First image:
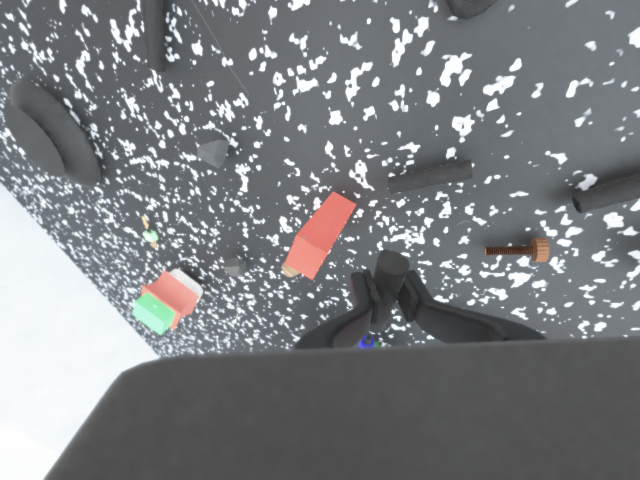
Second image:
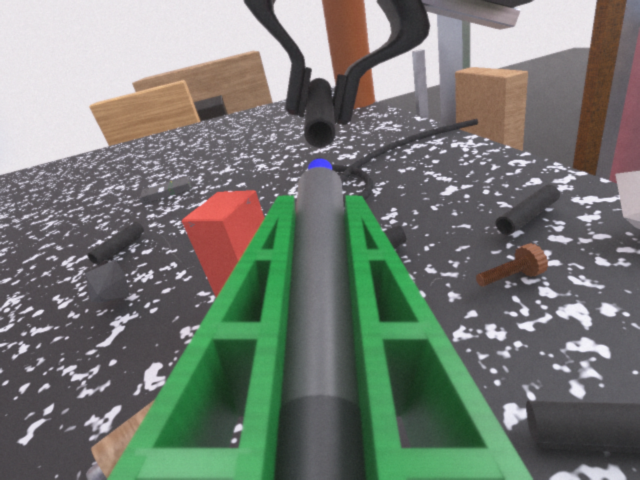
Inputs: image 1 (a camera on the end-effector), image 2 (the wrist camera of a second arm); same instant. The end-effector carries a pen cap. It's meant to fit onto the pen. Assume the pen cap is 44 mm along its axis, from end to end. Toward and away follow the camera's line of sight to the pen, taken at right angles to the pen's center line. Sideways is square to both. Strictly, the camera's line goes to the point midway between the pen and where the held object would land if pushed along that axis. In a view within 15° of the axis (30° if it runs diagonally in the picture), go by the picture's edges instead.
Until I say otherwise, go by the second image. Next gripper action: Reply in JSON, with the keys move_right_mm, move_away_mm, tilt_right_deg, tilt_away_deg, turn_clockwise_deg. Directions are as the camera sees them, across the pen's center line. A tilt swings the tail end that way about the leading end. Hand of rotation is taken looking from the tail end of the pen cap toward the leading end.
{"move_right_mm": 0.0, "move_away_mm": 0.0, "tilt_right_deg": 0, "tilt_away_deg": -2, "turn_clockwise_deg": 0}

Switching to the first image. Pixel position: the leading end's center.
(374, 322)

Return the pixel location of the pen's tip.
(368, 337)

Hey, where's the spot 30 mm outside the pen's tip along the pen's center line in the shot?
(378, 310)

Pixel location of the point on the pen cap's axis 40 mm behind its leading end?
(390, 270)

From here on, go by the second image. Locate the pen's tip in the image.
(320, 160)

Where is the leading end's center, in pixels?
(319, 133)

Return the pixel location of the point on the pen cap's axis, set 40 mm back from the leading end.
(319, 94)

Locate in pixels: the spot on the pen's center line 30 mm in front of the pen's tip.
(320, 119)

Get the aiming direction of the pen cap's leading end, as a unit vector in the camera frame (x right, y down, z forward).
[0.01, 0.64, -0.77]

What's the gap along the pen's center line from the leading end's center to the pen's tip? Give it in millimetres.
18 mm

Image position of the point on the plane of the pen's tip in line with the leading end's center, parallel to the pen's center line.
(319, 160)

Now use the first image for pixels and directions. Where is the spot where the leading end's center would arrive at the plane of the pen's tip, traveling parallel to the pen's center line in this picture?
(368, 337)
